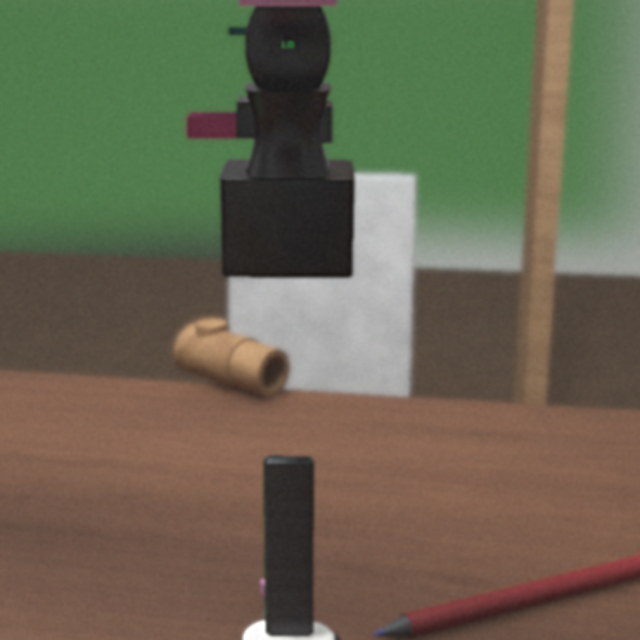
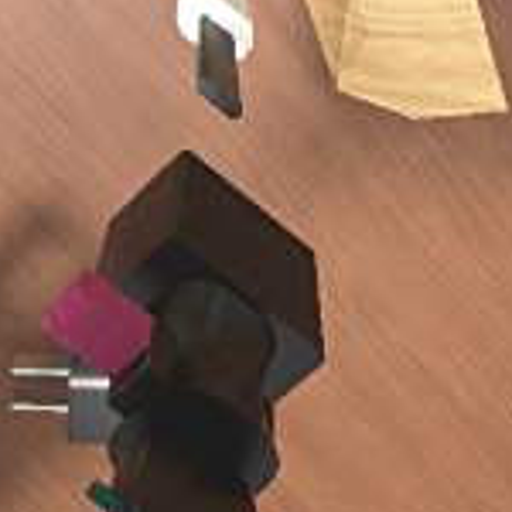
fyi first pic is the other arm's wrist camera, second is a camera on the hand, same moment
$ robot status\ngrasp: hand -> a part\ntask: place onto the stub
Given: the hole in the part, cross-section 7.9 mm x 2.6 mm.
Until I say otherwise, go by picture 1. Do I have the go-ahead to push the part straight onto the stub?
Not yet. Tilt the part's tail end 6 degrees farther from the camera, pivoting on its leading end. Move the part 1.9 mm farther from the camera. Then slide it straight on.
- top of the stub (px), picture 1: (288,457)
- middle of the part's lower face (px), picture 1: (288,264)
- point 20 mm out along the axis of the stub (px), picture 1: (288,326)
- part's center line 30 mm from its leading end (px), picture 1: (288,40)
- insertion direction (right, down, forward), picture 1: [0.00, 0.97, 0.24]
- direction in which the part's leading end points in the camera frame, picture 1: [0.00, 0.94, 0.34]
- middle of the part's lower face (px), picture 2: (212,237)
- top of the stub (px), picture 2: (219,101)
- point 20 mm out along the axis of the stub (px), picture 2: (222,176)
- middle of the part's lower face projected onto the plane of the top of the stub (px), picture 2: (209,111)
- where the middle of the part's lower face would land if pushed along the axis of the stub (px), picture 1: (288,462)
